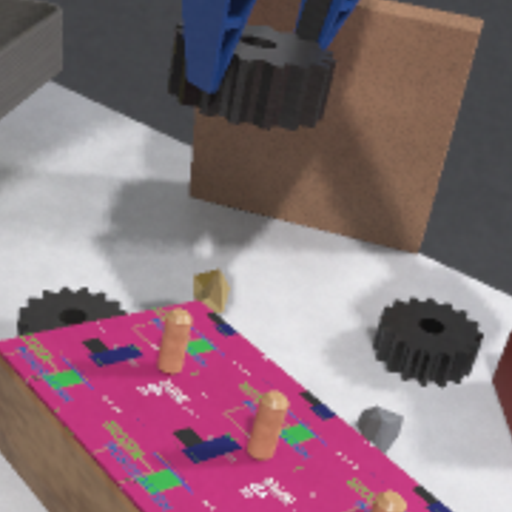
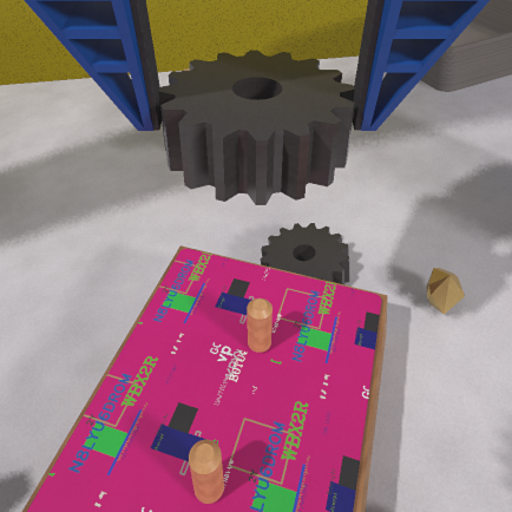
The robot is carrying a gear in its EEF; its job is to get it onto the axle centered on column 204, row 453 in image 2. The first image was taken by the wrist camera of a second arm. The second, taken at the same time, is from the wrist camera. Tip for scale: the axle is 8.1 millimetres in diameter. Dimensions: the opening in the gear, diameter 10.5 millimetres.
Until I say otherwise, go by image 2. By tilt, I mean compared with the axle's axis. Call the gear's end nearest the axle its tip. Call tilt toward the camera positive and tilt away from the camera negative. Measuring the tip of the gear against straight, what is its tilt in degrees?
+2°
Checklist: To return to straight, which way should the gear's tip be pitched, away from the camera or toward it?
The tip should be pitched 2° away from the camera.
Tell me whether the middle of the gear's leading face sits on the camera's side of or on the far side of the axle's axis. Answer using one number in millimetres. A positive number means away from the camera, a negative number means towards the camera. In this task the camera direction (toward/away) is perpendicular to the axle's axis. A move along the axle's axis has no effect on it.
+35
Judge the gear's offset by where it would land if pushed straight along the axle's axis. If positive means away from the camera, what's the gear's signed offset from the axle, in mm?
+35 mm
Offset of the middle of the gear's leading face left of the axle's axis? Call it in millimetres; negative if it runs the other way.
-16
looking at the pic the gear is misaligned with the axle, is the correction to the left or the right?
to the left
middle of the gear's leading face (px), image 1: [245, 102]
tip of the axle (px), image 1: [276, 395]
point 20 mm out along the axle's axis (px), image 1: [294, 334]
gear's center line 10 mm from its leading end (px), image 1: [253, 61]
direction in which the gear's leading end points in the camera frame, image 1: [-0.18, 0.78, 0.60]
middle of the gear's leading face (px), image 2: [256, 146]
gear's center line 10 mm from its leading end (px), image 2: [257, 107]
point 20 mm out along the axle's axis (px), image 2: [199, 412]
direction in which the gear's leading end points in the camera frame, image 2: [-0.01, 0.82, 0.57]
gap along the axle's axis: 66 mm
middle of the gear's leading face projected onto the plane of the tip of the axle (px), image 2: [256, 325]
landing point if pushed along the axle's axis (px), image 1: [198, 324]
